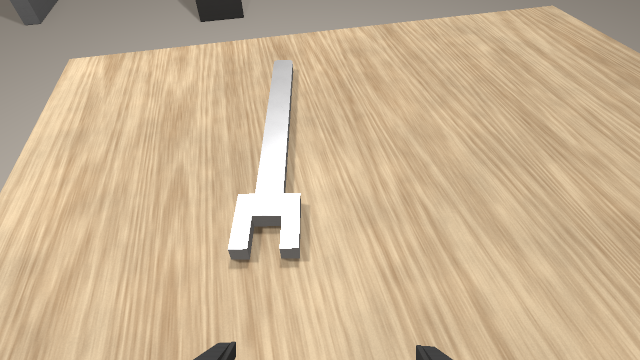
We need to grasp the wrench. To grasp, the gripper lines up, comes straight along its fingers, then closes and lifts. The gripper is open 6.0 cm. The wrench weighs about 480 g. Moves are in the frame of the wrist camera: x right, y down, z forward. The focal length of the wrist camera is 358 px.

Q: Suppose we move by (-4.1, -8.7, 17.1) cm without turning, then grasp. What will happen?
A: It's held firmly, and lifts cleanly.
